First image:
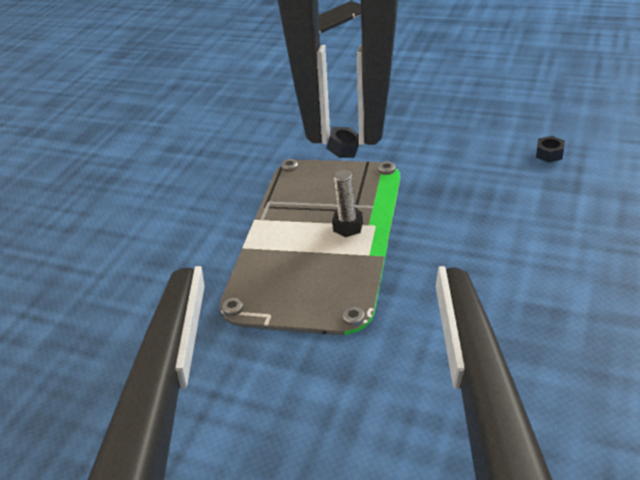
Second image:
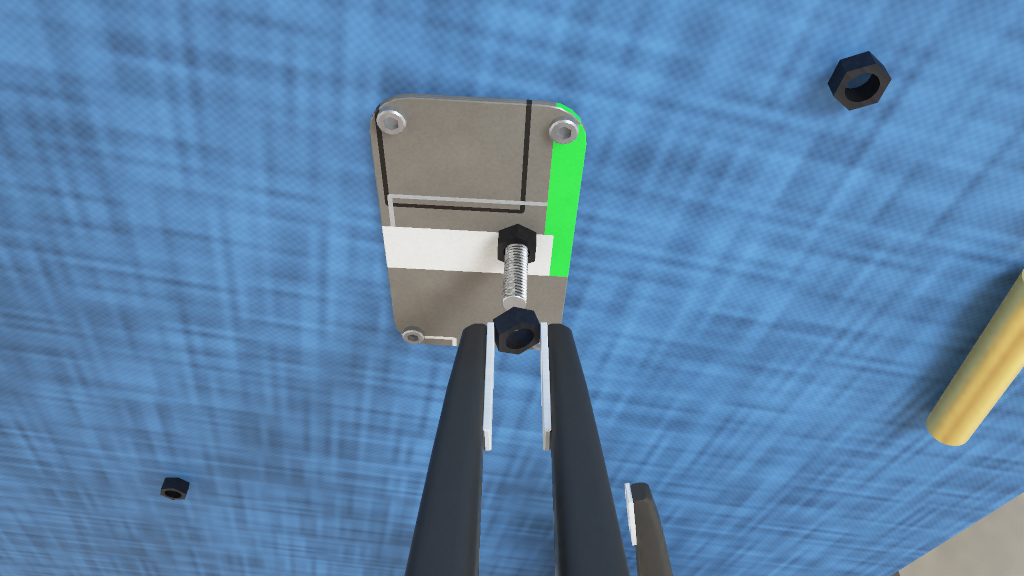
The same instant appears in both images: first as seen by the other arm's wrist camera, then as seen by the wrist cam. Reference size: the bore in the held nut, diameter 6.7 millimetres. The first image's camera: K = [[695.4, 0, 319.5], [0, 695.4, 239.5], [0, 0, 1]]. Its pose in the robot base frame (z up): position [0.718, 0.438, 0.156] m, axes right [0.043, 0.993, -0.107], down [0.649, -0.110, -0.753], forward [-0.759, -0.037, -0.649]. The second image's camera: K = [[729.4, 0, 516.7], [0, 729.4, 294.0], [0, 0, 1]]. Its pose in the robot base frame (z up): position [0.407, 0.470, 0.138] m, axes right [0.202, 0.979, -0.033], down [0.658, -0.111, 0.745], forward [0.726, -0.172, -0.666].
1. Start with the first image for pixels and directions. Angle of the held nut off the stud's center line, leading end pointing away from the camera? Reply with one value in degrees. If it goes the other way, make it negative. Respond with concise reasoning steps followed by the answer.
Leading end at [341, 149]
10 mm back along its center line: [349, 123]
If it were straight, that would be at [338, 121]
The difference has a component of 0.8 px towards the camera
At about 1.7 px/mm, that's 0.8 / 1.7 = 0.5 mm
Its rear end leans asin(0.5 / 10) = 3° that way, so its leading end points away from the camera
Answer: 3
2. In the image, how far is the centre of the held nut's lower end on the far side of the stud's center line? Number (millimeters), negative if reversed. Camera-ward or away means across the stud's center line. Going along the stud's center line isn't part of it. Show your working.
The first image: leading end at [341, 149], stud at [342, 175]
The second image: leading end at [512, 322], stud at [514, 304]
Let g be the gap along the axis, d the offset away from the first image's camera, and s the offset to the right in the first image
s ≈ 0.6 mm
In the first image it looks 8.2 mm out along the axis: 0.81 g + 0.58 d = 8.2
In the second image it looks 4.1 mm out along the axis: 0.75 g - 0.64 d - 0.15 s = 4.1
Solving: g = 8.1 mm, d = 2.9 mm
Answer: 2.9
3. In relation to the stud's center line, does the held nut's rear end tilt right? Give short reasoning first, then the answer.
Leading end at [341, 149]
10 mm back along its center line: [349, 123]
If it were straight, that would be at [338, 121]
The difference has a component of 10.8 px right
At about 3.23 px/mm, that's 10.8 / 3.23 = 3.3 mm
Its rear end leans asin(3.3 / 10) = 19° that way, so its leading end points left
Answer: Yes
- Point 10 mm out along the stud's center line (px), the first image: [339, 149]
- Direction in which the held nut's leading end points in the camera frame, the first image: [-0.23, 0.71, 0.66]
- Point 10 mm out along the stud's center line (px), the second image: [512, 337]
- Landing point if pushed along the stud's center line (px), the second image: [514, 295]
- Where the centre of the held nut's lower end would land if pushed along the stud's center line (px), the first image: [343, 169]
